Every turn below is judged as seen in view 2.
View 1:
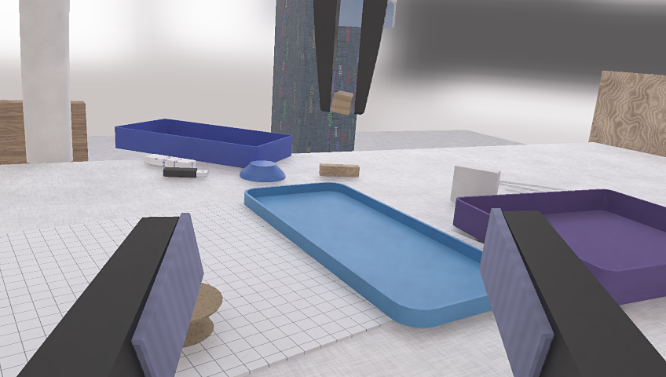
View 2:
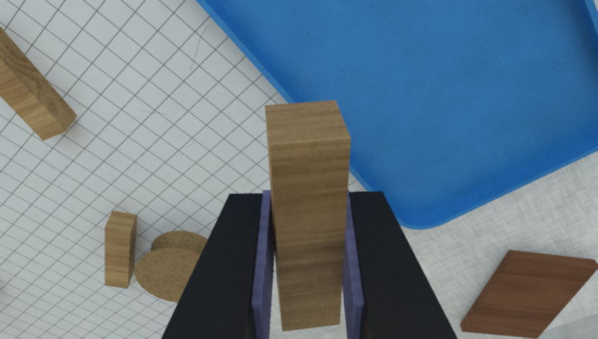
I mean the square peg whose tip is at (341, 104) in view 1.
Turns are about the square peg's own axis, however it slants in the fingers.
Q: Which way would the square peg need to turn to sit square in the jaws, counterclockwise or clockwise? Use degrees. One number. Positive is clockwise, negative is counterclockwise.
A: +7
